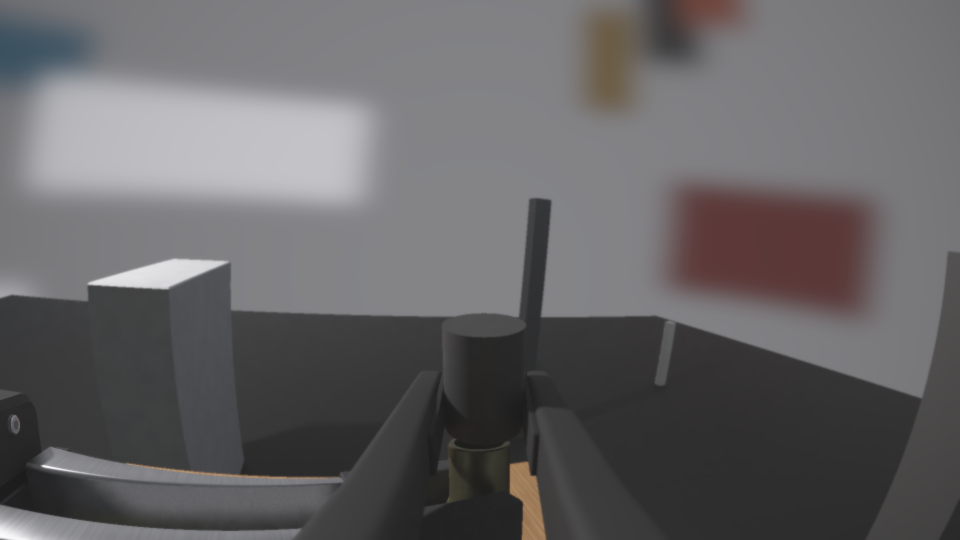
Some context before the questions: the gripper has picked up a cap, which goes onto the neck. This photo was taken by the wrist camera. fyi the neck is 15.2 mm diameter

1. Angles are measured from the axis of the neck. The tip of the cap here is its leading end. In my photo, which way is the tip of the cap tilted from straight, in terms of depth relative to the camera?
Away from the camera
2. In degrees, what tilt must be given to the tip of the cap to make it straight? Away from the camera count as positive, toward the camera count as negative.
-16°
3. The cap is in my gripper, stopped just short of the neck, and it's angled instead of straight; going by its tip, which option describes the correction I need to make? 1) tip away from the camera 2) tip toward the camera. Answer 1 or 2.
2
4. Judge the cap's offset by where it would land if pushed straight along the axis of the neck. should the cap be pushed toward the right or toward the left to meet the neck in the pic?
toward the left
